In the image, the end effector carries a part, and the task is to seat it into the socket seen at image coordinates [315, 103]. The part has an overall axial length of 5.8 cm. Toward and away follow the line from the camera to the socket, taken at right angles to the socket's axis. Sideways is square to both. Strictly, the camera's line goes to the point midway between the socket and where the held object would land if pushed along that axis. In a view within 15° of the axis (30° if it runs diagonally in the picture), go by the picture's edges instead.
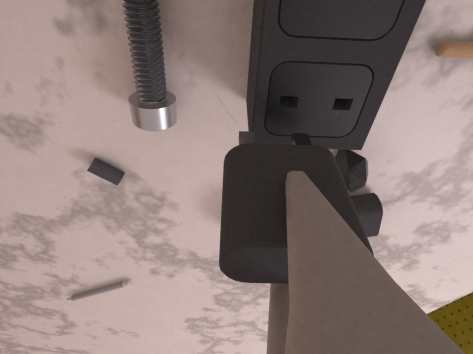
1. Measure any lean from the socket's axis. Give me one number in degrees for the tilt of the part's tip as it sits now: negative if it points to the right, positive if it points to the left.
-2°
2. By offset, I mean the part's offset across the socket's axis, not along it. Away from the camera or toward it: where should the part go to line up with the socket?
Toward it
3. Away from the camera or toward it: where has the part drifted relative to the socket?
Away from it
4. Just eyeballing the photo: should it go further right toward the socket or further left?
It should go further right.
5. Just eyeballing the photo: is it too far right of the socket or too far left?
It's too far left.
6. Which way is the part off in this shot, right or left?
It's off to the left.
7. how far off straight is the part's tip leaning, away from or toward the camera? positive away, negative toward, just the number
-3°
